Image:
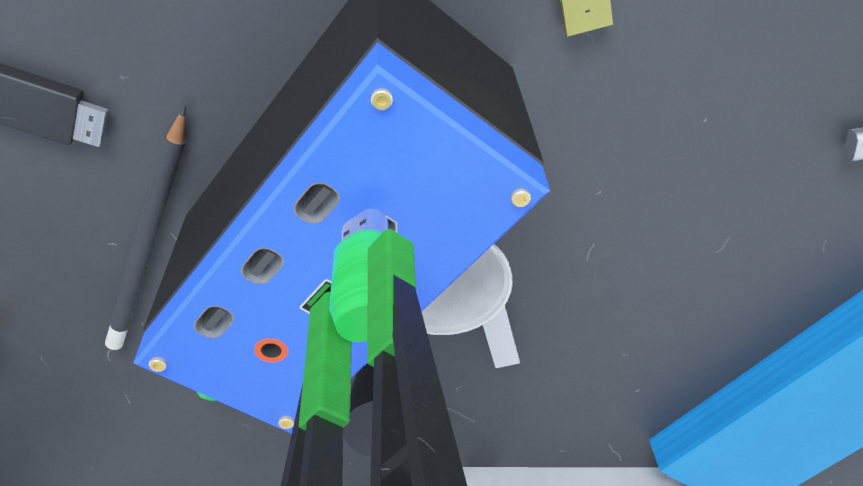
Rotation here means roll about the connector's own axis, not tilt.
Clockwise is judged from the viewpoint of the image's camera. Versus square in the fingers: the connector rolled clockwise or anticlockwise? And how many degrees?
clockwise, 14°
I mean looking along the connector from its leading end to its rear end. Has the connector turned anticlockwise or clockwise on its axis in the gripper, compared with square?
anticlockwise
